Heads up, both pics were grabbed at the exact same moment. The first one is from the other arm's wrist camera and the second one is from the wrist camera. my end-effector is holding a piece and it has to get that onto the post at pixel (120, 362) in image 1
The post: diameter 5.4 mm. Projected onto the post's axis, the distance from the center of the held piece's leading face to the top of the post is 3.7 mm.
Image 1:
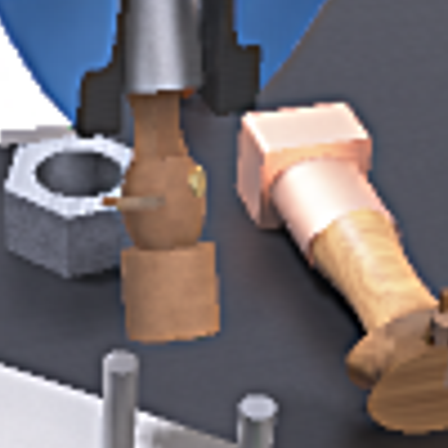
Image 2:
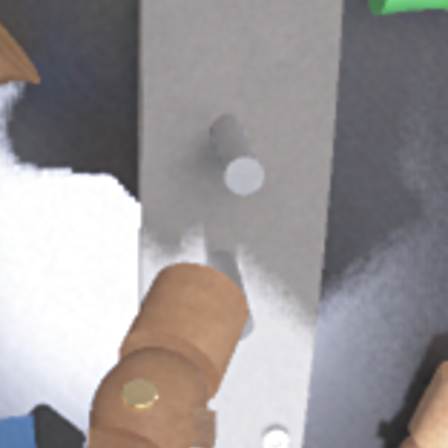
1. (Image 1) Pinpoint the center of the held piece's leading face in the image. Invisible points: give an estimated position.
[173, 334]

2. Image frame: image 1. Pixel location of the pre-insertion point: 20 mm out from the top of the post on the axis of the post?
[124, 253]

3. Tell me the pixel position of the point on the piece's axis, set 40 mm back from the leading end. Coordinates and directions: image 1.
[152, 65]

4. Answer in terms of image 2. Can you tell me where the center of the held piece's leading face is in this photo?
[200, 299]

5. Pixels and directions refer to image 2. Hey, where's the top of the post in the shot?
[235, 325]

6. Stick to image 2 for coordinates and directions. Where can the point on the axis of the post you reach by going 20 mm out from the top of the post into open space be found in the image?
[254, 401]

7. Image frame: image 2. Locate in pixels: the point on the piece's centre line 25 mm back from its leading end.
[134, 439]

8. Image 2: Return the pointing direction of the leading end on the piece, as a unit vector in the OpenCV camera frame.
[0.39, -0.67, 0.63]

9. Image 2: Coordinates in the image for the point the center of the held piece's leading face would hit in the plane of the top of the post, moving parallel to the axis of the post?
[198, 287]

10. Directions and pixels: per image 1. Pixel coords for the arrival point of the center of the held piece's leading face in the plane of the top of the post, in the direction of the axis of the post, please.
[172, 353]

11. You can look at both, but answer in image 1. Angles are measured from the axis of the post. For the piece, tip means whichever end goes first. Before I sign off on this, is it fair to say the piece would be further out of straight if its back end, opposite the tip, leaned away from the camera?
Yes

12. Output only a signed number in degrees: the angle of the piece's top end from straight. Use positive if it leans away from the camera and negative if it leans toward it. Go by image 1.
29

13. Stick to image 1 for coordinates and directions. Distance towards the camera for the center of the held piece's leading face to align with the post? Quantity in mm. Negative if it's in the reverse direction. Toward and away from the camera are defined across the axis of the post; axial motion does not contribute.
+3

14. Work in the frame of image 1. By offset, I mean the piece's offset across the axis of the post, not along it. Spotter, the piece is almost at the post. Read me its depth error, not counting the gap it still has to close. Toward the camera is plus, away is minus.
-3 mm

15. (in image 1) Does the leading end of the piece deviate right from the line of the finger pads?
no

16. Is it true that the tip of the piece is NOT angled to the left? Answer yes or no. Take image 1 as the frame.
yes

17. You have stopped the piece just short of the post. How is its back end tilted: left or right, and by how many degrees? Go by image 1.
Left, 7°

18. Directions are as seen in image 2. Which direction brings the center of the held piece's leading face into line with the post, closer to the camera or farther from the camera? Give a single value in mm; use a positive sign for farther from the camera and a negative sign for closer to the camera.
+7

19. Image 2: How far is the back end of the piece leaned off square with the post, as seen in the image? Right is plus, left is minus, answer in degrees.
-27°

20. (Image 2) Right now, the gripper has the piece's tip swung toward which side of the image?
Right
